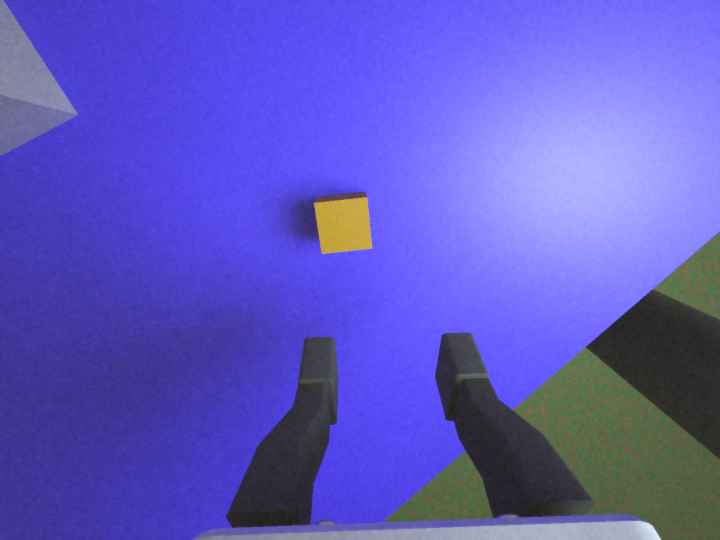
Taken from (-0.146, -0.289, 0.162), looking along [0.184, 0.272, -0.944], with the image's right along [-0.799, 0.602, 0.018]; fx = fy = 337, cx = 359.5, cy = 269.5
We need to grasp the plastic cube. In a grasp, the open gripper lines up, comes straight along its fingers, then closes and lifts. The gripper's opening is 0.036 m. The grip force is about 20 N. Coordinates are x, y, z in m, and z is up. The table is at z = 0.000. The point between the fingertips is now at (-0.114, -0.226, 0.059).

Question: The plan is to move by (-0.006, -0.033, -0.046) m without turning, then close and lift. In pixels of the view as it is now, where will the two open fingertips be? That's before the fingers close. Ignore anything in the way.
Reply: (307, 245) and (386, 242)

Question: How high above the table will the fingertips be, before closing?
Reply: 0.013 m

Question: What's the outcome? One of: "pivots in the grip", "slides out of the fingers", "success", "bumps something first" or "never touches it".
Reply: success
